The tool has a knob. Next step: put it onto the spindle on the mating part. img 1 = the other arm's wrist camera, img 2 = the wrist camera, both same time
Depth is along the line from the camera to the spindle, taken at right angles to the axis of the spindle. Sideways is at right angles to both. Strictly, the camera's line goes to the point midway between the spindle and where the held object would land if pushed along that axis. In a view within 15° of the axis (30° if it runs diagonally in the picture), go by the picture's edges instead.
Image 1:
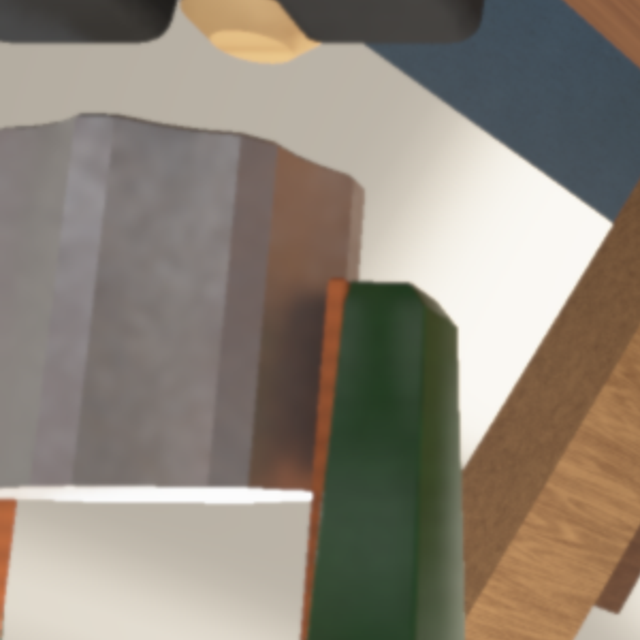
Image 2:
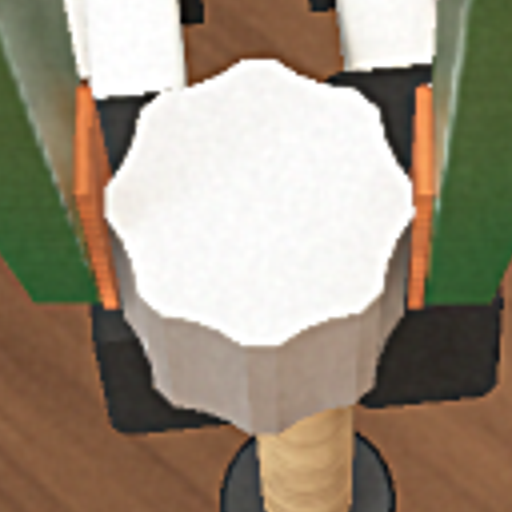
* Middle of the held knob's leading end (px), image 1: (196,176)
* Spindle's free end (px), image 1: (252,47)
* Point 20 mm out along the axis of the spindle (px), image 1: (222,358)
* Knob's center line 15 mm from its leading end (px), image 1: (171,417)
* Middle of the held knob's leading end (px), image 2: (263,304)
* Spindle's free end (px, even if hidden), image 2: (301,342)
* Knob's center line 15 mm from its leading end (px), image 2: (260,227)
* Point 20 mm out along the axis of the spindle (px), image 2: (297,252)
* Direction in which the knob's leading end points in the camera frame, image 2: [-0.01, 0.27, 0.96]
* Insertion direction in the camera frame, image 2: [0.00, 0.25, 0.97]
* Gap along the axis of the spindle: 8.6 mm
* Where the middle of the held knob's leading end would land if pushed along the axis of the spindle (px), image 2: (266,341)
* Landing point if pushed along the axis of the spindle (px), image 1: (209,45)
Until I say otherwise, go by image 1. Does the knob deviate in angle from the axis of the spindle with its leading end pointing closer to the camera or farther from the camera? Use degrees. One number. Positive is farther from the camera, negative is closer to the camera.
2
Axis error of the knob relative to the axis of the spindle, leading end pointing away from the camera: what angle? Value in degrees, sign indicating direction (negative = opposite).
2
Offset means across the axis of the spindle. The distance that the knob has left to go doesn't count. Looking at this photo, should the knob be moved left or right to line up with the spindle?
It should be moved right.
